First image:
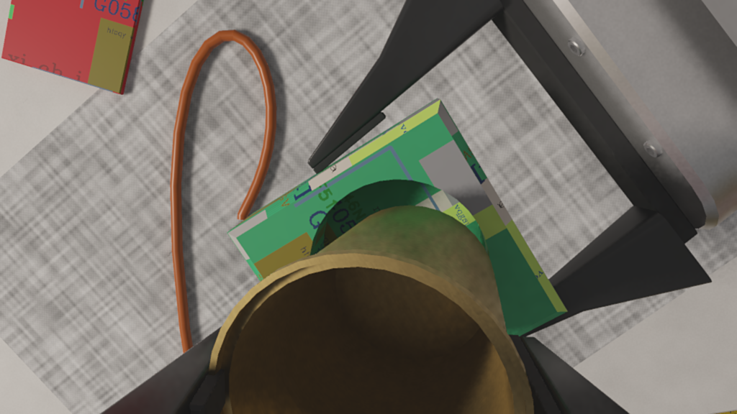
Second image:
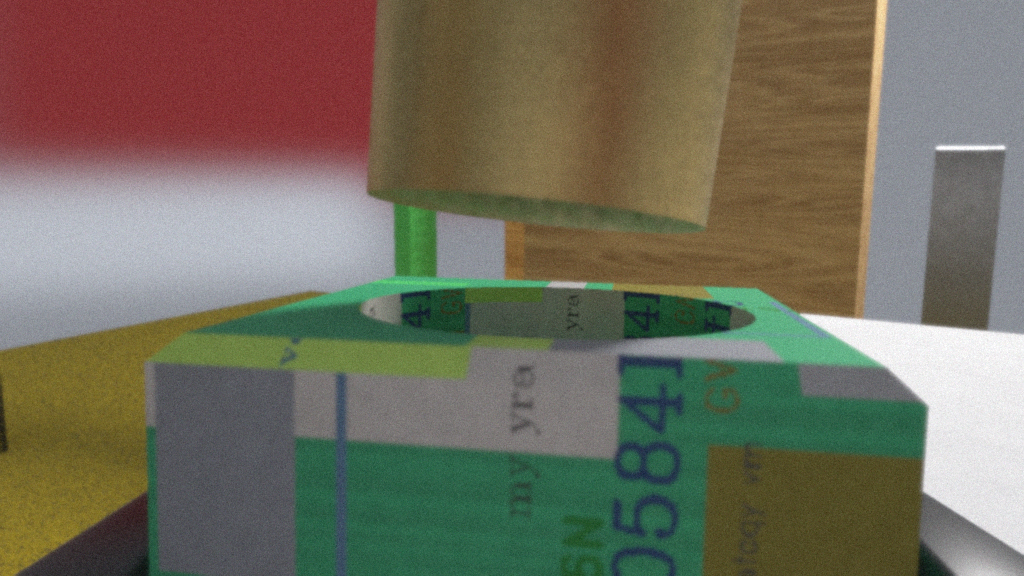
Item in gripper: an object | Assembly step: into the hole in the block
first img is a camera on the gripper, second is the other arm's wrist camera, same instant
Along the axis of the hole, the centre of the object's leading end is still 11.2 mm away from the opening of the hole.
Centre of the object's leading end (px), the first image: (411, 285)
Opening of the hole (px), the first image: (398, 268)
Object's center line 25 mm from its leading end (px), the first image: (394, 328)
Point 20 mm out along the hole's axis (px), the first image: (395, 296)
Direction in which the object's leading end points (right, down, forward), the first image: [0.21, -0.18, 0.96]
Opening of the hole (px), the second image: (554, 306)
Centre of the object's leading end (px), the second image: (535, 213)
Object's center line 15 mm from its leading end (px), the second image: (548, 86)
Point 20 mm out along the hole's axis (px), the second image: (558, 140)
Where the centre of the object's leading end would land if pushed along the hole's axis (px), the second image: (532, 308)
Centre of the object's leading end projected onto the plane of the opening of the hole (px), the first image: (412, 270)
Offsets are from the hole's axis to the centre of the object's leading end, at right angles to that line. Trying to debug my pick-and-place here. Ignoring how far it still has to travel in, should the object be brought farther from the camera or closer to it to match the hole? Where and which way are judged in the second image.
Farther
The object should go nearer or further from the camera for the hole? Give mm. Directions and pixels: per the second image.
Further, 2.5 mm.
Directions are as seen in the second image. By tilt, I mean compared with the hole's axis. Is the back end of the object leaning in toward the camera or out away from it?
away
